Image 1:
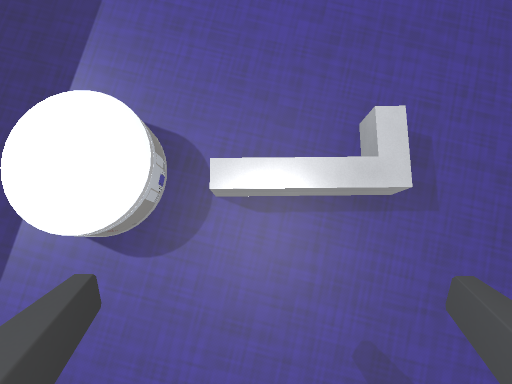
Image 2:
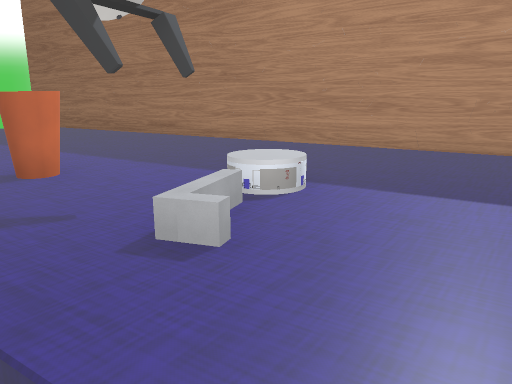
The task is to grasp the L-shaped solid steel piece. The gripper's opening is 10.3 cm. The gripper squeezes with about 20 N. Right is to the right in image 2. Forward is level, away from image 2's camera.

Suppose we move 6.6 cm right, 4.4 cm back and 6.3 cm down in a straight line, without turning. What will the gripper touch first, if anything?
Nothing
